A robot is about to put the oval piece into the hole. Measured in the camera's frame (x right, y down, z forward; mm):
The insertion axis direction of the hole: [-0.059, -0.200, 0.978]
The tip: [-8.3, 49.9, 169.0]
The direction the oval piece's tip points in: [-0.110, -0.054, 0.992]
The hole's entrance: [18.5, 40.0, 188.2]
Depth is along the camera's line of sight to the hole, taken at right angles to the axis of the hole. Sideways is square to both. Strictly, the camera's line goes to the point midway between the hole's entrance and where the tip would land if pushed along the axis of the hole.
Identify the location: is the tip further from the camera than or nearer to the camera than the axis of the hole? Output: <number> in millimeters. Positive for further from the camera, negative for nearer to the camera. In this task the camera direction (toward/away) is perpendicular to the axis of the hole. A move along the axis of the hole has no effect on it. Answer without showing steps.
1
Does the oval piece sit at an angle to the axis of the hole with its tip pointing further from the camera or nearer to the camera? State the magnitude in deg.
further, 8 degrees
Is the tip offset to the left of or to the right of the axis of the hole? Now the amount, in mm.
left, 29 mm
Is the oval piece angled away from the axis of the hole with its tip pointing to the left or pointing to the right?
left
